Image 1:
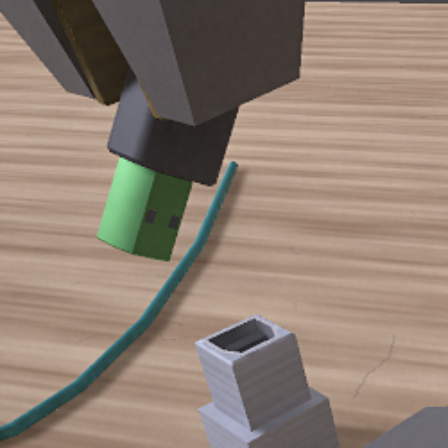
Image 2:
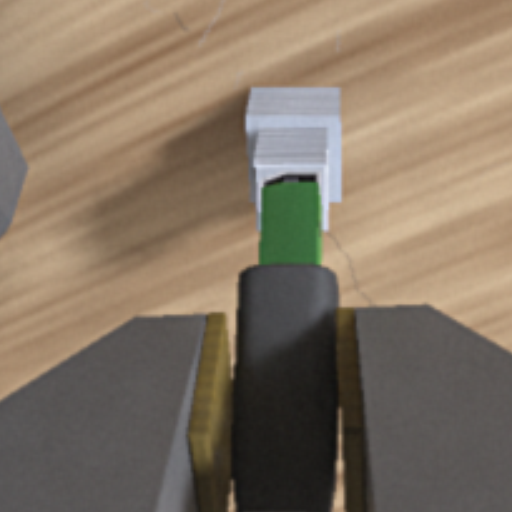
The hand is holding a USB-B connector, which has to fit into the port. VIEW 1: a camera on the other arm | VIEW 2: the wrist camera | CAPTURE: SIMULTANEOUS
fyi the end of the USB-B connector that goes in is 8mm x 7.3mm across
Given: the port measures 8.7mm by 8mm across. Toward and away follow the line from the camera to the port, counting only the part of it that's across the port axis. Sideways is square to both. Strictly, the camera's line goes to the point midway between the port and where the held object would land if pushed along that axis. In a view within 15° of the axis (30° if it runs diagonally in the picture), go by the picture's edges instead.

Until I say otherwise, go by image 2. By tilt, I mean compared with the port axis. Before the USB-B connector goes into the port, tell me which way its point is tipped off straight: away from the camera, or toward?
Toward
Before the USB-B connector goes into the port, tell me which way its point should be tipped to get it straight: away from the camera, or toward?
Away
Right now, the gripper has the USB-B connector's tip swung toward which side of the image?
Left
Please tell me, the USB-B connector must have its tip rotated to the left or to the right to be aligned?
To the right.
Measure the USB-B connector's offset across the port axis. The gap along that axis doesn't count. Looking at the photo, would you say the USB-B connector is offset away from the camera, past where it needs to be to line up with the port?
No
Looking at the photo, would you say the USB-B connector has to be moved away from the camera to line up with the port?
Yes
